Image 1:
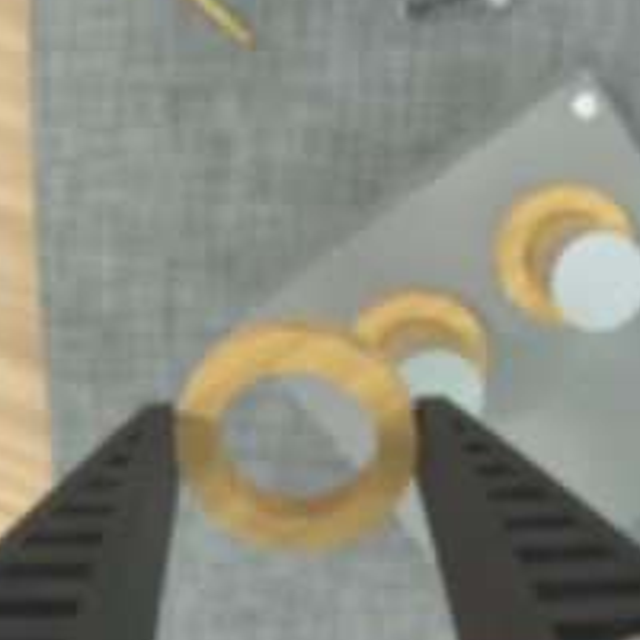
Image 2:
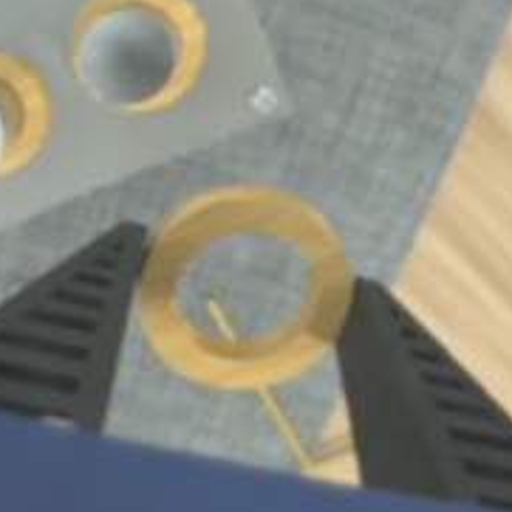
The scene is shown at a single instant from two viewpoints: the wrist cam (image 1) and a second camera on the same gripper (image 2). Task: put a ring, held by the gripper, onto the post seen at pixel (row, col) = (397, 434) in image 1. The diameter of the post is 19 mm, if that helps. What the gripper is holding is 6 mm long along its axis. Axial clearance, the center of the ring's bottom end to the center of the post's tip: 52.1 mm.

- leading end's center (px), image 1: (297, 427)
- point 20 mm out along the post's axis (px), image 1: (453, 443)
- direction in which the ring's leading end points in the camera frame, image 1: [0.12, -0.50, 0.86]
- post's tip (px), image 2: (126, 58)
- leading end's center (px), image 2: (241, 280)
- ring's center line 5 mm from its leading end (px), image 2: (246, 296)
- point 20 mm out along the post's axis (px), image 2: (113, 75)
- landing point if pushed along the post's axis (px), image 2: (235, 174)
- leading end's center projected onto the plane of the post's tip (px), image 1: (289, 307)

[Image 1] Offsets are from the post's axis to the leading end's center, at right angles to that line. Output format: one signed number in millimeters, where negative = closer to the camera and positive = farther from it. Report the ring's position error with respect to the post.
-24.5

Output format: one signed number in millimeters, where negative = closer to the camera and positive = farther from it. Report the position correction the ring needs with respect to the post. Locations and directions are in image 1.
24.5

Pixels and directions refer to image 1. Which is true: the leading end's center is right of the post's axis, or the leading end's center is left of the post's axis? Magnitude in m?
left, 0.0208 m

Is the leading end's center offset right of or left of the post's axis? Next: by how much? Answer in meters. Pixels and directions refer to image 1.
left, 0.0208 m

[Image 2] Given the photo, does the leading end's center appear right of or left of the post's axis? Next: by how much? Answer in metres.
right, 0.0213 m

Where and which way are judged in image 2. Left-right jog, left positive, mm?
21.3 mm

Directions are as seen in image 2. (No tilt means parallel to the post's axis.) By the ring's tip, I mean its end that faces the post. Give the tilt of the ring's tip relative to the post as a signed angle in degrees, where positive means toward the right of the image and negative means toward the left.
-6°

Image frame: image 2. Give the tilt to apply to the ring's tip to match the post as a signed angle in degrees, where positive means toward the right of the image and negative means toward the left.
+6°
